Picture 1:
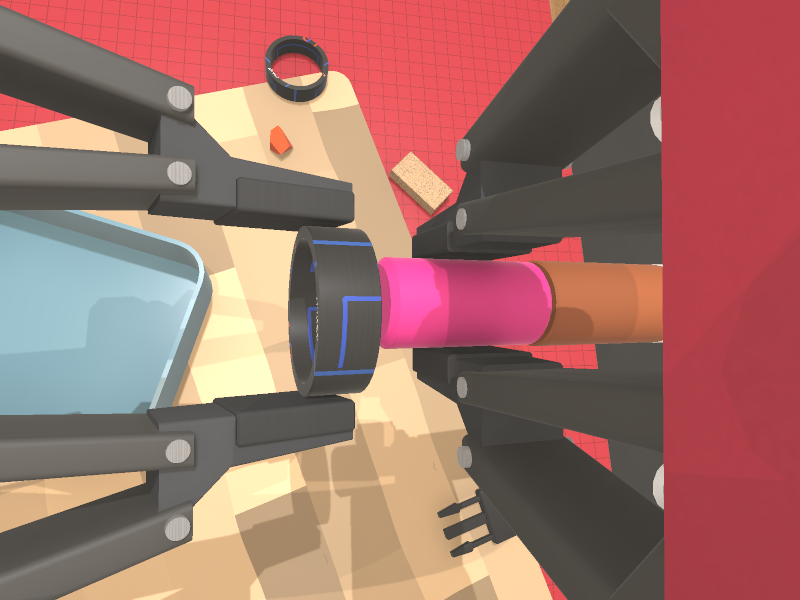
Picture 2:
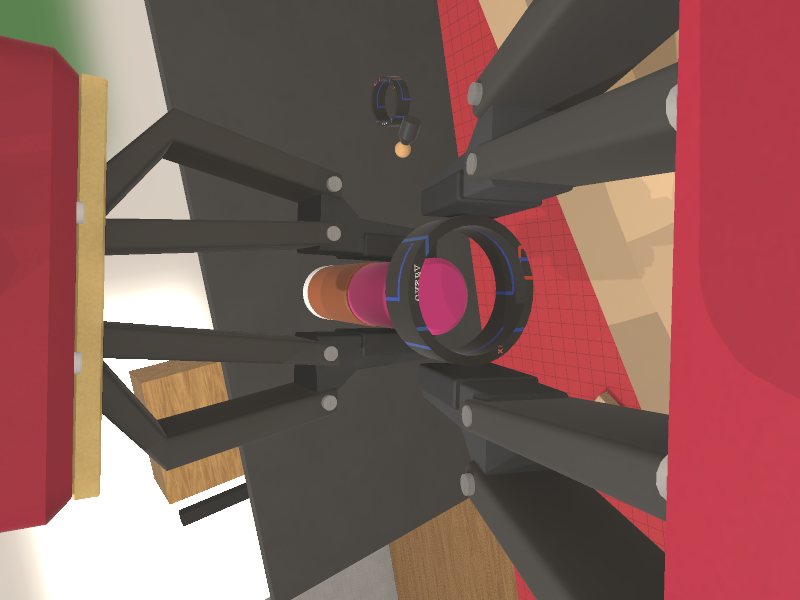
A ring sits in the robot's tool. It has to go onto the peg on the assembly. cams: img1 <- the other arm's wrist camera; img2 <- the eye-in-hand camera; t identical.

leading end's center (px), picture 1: (355, 310)
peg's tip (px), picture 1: (377, 303)
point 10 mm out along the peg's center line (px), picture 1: (341, 302)
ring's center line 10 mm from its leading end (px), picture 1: (318, 310)
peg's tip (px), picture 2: (438, 296)
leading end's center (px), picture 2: (447, 290)
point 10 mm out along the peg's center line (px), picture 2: (456, 297)
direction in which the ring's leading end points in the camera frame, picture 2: [-0.46, -0.03, 0.89]
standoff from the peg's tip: 6.3 mm
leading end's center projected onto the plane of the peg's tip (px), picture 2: (436, 290)
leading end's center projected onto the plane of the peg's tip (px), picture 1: (378, 310)
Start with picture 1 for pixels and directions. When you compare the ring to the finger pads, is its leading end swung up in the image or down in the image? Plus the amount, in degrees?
0 deg
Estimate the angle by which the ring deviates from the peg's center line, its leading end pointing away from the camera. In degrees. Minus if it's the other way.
0
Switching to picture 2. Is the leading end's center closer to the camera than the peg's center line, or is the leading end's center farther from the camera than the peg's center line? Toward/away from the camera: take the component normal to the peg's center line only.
closer
